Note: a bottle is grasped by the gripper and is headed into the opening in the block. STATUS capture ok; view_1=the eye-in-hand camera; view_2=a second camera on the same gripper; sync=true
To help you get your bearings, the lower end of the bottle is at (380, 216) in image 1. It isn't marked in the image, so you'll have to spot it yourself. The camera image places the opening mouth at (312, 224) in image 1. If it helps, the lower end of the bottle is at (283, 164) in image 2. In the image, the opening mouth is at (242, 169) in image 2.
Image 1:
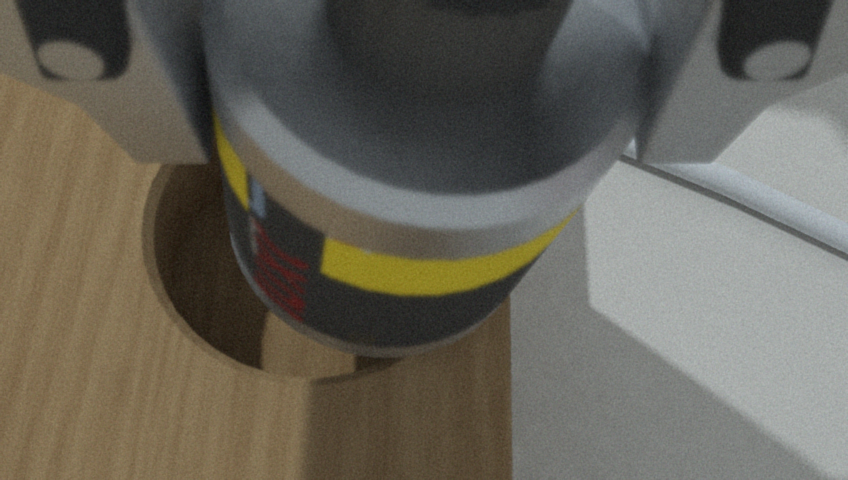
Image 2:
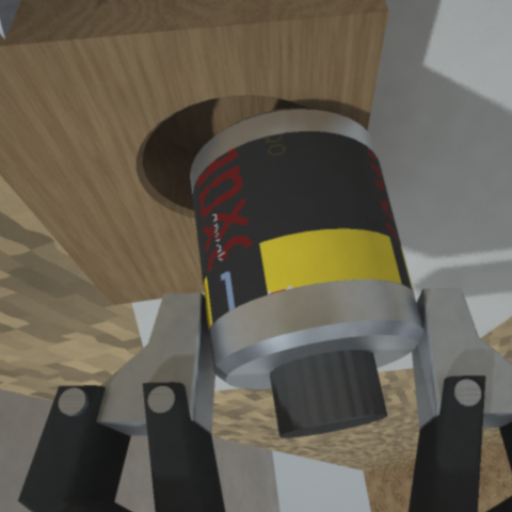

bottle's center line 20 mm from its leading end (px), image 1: (399, 149)
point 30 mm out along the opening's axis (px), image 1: (319, 101)
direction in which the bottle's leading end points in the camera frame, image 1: [-0.16, 0.38, 0.91]
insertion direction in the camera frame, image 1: [-0.15, 0.43, 0.89]
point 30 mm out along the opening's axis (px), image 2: (258, 288)
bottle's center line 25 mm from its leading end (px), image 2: (302, 264)
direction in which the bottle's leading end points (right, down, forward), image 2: [-0.19, -0.92, 0.34]
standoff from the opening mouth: 1 mm
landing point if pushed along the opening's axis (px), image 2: (282, 160)
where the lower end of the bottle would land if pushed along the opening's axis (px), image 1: (379, 220)
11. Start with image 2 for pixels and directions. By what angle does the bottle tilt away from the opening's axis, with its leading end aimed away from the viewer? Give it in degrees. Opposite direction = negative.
-3
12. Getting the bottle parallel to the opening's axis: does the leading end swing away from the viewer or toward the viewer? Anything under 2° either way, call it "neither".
away
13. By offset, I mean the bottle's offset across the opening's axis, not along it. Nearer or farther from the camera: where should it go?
farther
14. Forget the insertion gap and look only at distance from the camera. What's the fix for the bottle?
Move it away from the camera.
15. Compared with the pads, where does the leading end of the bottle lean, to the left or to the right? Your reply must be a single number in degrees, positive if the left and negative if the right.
9
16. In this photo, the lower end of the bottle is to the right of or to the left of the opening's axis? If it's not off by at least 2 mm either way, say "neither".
right
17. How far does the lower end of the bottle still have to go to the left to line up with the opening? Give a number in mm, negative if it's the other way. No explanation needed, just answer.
9
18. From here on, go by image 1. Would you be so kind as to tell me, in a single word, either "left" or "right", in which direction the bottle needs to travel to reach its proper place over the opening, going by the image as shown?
left
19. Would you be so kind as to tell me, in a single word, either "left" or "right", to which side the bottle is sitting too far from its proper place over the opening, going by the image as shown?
right
